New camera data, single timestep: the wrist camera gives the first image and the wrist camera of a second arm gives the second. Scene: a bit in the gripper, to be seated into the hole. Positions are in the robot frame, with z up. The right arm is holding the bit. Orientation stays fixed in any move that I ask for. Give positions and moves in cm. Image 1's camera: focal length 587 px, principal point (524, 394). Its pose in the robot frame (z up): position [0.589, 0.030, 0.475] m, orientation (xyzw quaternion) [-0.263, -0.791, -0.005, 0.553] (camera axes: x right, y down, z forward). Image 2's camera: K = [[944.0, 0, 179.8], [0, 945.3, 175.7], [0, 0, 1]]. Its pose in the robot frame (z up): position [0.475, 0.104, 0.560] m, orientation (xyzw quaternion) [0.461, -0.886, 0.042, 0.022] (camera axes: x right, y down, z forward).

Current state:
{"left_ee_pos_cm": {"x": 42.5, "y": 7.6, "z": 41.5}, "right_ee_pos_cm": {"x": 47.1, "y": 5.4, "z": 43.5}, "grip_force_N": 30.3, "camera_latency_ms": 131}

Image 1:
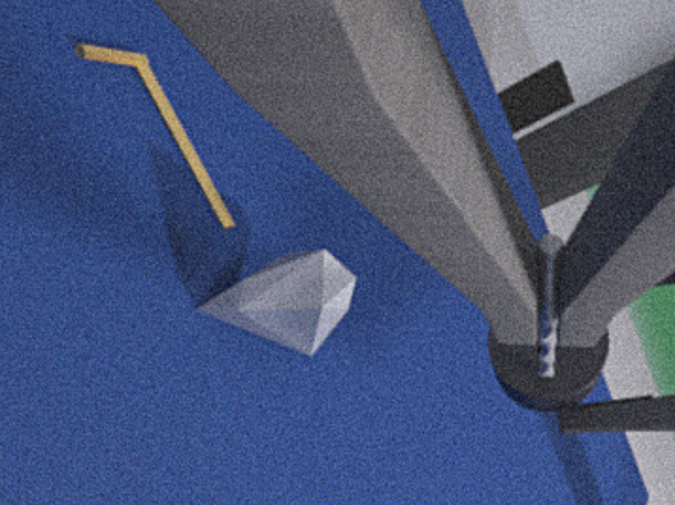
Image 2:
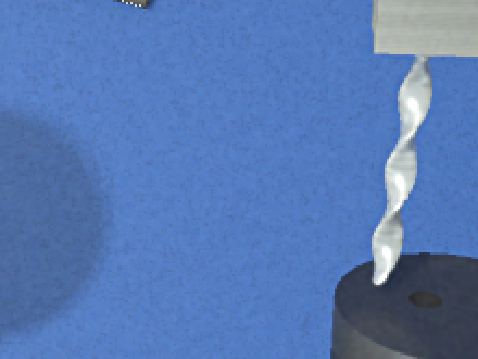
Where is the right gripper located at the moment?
{"x": 47.1, "y": 5.4, "z": 43.5}
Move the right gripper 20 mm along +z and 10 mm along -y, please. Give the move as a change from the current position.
{"x": 0.0, "y": -1.0, "z": 2.0}
